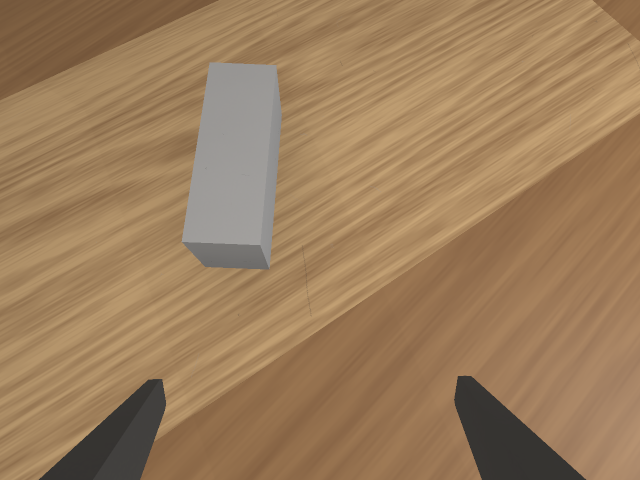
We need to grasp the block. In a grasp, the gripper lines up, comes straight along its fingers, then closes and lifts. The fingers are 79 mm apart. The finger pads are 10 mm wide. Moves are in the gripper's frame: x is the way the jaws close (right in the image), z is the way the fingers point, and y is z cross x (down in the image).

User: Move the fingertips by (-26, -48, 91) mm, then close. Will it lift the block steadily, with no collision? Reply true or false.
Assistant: true

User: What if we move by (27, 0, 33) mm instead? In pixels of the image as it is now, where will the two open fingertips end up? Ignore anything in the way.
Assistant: (275, 323) and (501, 321)

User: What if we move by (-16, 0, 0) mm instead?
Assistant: (102, 392) and (396, 388)
